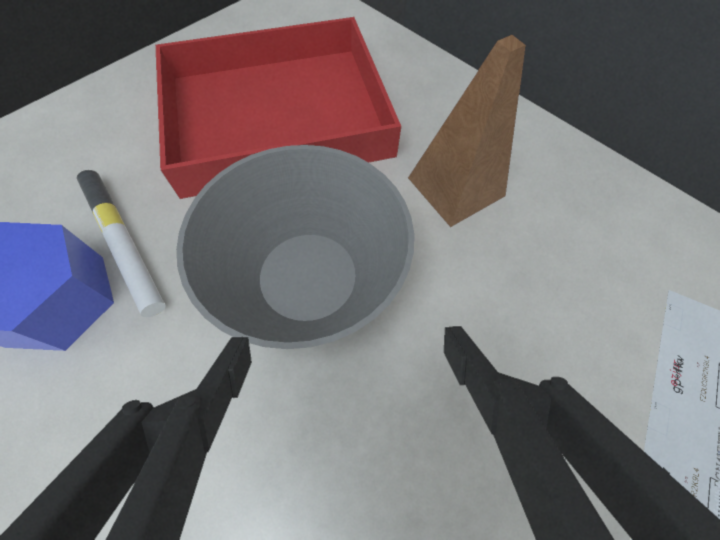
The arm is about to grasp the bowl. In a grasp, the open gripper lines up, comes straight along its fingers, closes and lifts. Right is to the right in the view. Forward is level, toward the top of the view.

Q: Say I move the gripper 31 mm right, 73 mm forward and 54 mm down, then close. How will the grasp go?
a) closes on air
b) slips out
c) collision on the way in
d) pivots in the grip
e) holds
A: d

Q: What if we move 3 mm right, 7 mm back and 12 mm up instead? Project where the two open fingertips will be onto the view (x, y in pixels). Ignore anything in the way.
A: (247, 360) and (459, 348)

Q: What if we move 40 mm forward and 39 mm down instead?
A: (278, 293) and (420, 286)

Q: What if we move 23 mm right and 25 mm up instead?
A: (300, 331) and (525, 319)

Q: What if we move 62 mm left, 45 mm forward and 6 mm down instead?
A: (130, 255) and (299, 249)

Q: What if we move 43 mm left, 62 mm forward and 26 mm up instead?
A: (148, 181) and (339, 175)

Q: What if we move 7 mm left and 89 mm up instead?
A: (92, 226) and (508, 210)

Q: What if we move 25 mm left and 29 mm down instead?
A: (211, 365) and (377, 356)

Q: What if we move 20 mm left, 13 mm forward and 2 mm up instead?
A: (204, 316) and (394, 307)
